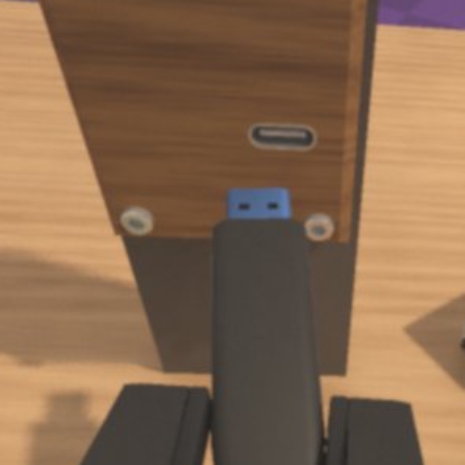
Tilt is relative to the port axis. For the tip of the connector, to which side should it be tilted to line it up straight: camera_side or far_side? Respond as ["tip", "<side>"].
["tip", "far_side"]
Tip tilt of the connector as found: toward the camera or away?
As found, the tip is tilted 9° toward the camera.
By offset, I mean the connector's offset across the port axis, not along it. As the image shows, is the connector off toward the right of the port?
No
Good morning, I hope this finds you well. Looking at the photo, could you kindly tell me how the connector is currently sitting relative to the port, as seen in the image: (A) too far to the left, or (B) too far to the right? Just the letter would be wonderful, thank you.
A
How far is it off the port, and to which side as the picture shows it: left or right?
2 mm to the left
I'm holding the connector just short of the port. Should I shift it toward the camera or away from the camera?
I should shift it toward the camera.
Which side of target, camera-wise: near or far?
Far.
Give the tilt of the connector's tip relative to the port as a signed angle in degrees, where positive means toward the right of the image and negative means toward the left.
-7°
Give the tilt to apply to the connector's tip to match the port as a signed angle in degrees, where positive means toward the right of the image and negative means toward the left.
+7°
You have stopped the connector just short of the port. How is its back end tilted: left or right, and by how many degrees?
Right, 7°
